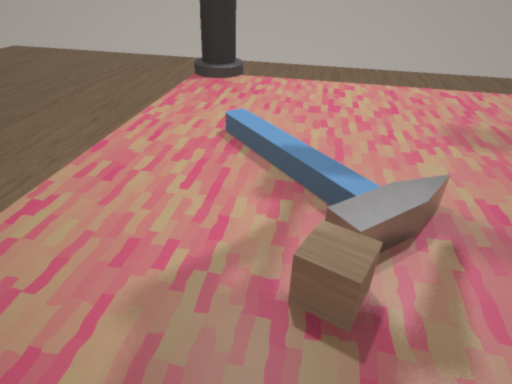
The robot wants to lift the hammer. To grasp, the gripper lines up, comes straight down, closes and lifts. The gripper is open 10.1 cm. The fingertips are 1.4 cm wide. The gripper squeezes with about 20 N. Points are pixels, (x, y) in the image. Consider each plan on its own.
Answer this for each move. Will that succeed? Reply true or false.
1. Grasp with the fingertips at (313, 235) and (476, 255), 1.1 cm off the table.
false
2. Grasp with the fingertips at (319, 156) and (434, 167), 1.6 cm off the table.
false
